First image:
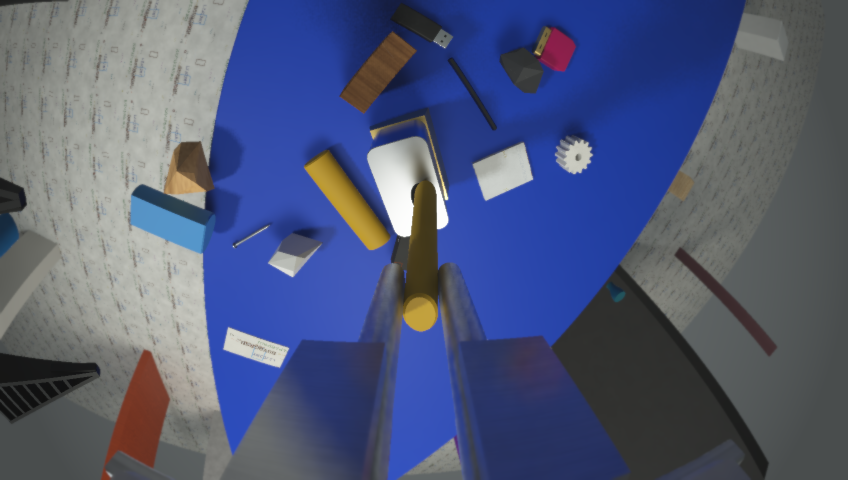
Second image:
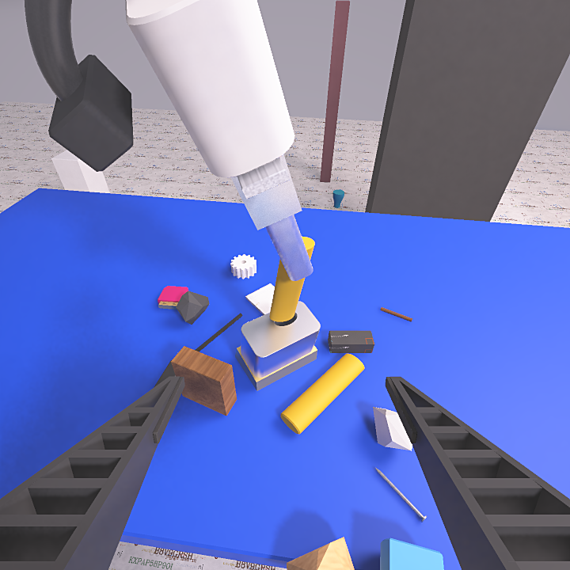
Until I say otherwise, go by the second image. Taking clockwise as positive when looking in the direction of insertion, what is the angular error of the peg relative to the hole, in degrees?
15°

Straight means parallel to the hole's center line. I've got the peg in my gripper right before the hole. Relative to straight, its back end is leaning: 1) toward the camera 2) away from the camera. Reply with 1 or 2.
1

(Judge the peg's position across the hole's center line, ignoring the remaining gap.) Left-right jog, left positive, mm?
-4.4 mm

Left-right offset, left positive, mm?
4.4 mm

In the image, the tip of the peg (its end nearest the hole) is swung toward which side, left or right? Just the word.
left

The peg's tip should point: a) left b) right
b

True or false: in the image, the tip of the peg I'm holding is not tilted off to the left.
False
